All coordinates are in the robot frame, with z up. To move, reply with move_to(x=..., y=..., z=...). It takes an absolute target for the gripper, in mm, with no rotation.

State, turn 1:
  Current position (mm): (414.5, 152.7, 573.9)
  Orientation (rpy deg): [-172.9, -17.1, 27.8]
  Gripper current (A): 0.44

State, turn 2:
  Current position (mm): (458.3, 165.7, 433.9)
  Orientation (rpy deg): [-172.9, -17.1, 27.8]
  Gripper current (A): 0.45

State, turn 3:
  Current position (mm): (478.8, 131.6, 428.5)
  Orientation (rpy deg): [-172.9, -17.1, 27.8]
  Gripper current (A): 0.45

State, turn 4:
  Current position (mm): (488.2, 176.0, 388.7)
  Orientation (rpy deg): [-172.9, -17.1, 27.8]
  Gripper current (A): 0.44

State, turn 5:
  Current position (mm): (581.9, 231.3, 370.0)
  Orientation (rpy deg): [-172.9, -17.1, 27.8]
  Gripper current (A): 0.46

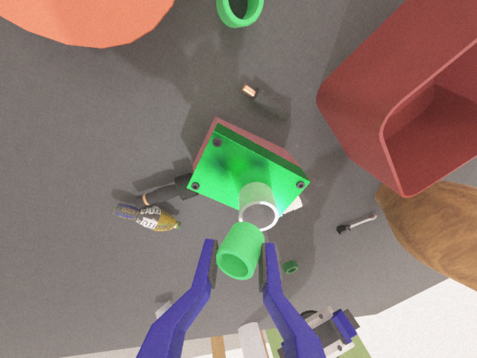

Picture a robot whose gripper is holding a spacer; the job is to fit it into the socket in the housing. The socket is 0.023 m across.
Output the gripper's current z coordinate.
370.0 mm
